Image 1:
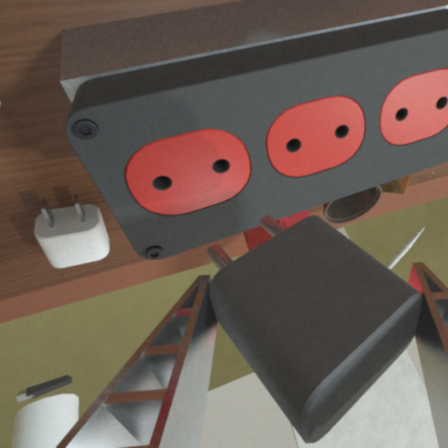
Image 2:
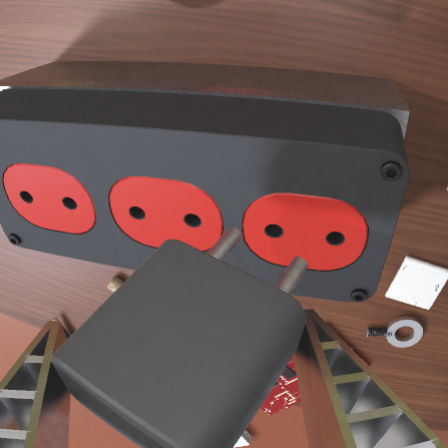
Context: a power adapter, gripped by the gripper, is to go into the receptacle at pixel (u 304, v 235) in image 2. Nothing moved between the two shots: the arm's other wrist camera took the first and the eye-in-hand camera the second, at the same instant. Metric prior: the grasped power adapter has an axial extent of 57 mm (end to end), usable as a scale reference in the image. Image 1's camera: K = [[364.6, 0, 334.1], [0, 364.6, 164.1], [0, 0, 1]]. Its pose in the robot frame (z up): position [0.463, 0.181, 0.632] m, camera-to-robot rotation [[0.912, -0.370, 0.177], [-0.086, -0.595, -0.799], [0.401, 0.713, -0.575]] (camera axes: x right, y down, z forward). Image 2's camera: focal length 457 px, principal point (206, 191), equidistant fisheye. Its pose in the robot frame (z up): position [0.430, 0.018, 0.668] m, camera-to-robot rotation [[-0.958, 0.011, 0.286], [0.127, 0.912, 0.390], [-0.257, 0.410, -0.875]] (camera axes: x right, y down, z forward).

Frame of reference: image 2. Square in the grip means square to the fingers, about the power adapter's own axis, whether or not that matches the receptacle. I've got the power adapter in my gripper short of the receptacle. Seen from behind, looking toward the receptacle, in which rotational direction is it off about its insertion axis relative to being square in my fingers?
Counter-clockwise

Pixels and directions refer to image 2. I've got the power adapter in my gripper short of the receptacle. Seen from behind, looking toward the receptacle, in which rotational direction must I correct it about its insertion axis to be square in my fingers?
Clockwise

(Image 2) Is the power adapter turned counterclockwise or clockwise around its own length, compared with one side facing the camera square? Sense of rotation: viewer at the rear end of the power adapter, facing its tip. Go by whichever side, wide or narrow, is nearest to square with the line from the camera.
Counterclockwise

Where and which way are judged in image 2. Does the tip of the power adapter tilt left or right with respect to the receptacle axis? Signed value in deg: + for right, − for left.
19

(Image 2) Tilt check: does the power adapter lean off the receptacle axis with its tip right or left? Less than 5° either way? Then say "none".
Right

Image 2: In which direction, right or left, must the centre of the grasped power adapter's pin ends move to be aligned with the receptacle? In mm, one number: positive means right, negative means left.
9.5

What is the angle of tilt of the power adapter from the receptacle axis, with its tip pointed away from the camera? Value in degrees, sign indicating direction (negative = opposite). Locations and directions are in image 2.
-2

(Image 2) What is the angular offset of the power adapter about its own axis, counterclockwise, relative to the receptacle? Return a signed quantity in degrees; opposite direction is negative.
-4

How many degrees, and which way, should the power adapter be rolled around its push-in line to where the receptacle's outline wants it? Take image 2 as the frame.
4° counterclockwise.

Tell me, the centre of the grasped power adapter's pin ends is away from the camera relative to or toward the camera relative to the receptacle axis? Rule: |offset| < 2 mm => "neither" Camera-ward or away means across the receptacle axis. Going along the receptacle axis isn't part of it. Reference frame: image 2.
Toward

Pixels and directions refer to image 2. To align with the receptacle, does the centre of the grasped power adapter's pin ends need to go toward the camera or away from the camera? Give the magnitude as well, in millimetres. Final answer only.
12.9 mm away
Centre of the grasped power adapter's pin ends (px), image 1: (239, 234)
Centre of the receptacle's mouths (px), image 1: (192, 174)
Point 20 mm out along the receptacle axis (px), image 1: (200, 213)
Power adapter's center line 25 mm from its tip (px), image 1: (286, 281)
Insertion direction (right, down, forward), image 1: [-0.40, -0.54, 0.74]
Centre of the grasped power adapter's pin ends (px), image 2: (267, 246)
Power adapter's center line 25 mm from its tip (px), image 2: (214, 316)
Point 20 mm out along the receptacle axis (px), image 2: (297, 285)
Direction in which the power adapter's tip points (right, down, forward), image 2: [0.55, -0.55, 0.62]
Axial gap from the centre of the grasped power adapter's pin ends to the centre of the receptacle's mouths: 19.9 mm
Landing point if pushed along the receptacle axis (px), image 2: (278, 197)
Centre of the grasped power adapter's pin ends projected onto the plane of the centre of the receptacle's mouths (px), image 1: (228, 196)

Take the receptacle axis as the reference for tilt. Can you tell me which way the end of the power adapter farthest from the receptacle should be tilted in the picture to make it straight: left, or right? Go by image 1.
Left
